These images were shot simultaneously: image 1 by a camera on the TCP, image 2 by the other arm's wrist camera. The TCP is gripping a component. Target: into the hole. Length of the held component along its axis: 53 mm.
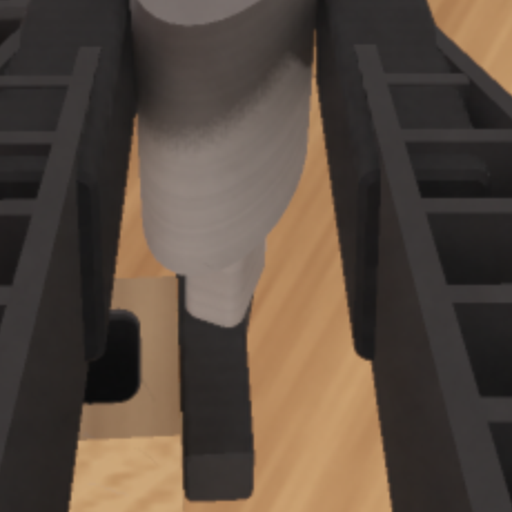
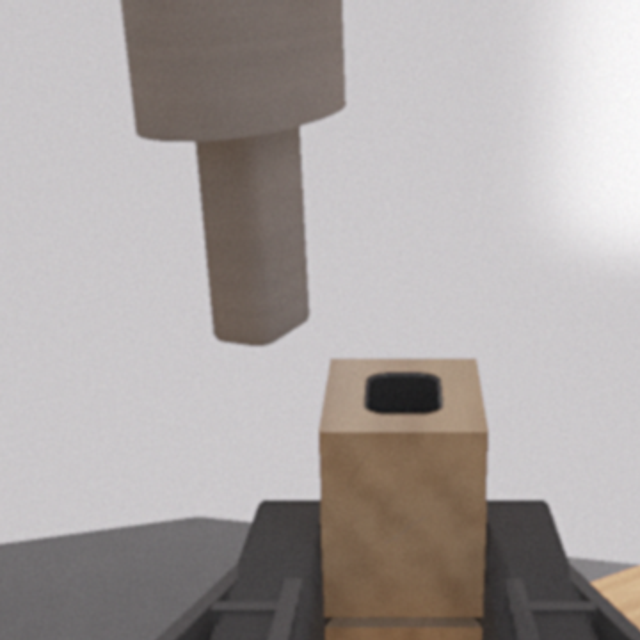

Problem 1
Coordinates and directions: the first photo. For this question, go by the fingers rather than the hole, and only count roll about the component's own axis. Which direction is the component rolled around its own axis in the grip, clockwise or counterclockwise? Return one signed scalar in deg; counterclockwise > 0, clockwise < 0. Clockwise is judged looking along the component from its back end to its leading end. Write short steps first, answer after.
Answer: Across its leading end, its midline runs from (199, 277) to (252, 294)
Square in the fingers, that would run from (197, 286) to (253, 286)
So it's rolled about 21° clockwise
=> -21
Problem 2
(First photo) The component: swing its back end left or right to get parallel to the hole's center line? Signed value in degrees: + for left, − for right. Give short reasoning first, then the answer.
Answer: Leading end at (225, 286)
30 mm back along its center line: (228, 100)
If it were straight, that would be at (224, 101)
The difference has a component of 3.8 px right
At about 10.5 px/mm, that's 3.8 / 10.5 = 0.4 mm
Its back end leans asin(0.4 / 30) = 1° that way, so its leading end points left
=> 1
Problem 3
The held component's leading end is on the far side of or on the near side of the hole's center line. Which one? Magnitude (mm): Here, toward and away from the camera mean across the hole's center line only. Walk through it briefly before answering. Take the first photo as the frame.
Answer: The first photo: leading end at (225, 286), hole at (104, 355)
The second photo: leading end at (262, 328), hole at (403, 392)
Let g be the gap along the axis, d the offset away from the first photo's camera, and s the offset to the right in the first photo
s ≈ 13.8 mm
In the first photo it looks 5.3 mm out along the axis: 0.53 g + 0.84 d - 0.07 s = 5.3
In the second photo it looks 6.2 mm out along the axis: 0.93 g - 0.38 d - 0.01 s = 6.2
Solving: g = 7.8 mm, d = 2.5 mm
=> 2.5 mm to the far side
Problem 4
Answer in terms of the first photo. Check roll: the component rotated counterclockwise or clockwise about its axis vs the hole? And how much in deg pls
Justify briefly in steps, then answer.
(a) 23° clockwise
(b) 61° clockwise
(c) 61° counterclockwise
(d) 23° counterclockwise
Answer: Across its leading end, its midline runs from (199, 277) to (252, 294)
Matched to the hole, that would run from (197, 287) to (253, 285)
So it's rolled about 23° clockwise
=> a
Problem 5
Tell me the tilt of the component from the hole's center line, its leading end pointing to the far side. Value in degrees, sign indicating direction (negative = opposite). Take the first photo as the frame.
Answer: 0
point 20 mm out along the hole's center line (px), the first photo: (92, 246)
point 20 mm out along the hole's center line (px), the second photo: (403, 196)
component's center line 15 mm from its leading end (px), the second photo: (251, 172)
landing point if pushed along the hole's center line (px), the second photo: (267, 403)
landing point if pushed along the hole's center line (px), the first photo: (226, 326)
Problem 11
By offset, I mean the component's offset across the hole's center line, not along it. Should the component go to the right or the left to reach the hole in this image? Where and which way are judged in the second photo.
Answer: The right
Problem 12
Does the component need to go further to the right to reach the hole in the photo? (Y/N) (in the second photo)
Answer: Y
